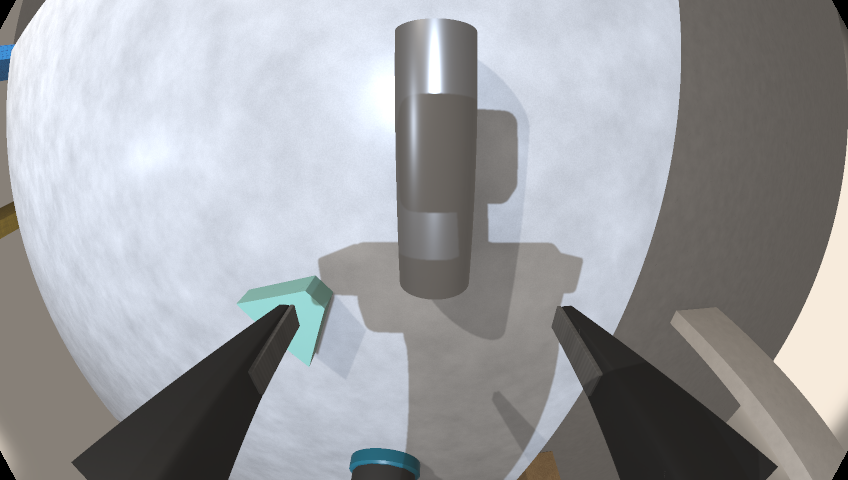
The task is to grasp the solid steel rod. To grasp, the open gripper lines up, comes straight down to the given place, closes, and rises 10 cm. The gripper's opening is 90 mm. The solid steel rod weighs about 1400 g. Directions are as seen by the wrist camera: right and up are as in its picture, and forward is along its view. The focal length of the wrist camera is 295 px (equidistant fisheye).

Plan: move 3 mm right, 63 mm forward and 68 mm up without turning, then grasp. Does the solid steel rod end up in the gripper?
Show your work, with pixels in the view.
Open fingertips: (350, 164) and (510, 165)
Their height above the table: 9 mm
Way in: clear.
The fingers overlap it by 32 mm from their tips.
Width at the pads: 40 mm
Once gripped, the pads press on it head-on.
Weight: about 1400 g
Center of mass: (435, 162), 2 mm horizontally from the middle of where it's gripped
The pads can hold that.
Answer: Yes

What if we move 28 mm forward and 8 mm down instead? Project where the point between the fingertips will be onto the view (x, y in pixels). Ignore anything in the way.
(425, 320)

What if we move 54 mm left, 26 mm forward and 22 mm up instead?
(300, 249)

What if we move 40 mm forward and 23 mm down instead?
(425, 344)

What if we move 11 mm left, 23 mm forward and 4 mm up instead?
(398, 295)

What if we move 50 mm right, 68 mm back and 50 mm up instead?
(725, 97)

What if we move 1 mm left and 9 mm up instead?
(423, 292)

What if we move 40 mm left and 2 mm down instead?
(310, 321)
